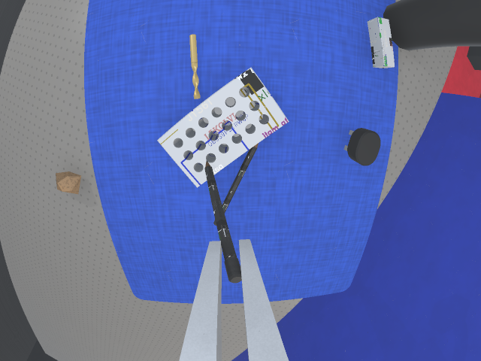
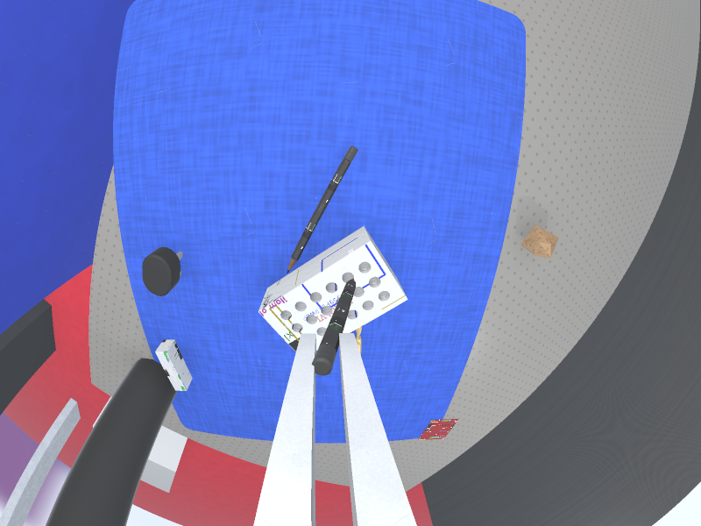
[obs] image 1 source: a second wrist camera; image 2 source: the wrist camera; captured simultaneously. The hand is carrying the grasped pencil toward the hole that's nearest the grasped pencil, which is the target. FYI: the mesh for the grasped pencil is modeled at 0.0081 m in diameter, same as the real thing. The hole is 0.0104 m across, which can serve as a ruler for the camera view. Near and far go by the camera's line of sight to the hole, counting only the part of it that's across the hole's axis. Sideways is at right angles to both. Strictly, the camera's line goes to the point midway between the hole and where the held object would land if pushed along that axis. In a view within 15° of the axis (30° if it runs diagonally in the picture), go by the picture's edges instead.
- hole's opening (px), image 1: [210, 158]
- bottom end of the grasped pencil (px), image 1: [206, 160]
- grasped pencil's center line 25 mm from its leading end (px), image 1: [209, 172]
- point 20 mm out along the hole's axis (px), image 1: [209, 163]
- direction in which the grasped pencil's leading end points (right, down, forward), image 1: [-0.26, -0.53, 0.81]
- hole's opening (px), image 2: [348, 277]
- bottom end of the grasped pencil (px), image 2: [353, 278]
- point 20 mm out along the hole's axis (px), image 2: [349, 288]
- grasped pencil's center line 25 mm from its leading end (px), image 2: [350, 286]
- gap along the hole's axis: 4.9 mm
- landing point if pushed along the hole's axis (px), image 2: [352, 276]
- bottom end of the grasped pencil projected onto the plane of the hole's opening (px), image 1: [207, 159]

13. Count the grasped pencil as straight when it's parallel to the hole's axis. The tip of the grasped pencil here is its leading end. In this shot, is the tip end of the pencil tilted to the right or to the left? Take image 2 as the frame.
It's tilted to the right.

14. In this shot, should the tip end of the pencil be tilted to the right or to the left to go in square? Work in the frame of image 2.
It should be tilted to the left.

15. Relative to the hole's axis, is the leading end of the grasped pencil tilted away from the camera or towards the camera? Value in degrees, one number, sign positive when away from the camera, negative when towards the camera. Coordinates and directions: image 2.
13

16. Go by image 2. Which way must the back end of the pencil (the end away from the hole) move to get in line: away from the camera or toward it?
Away from the camera
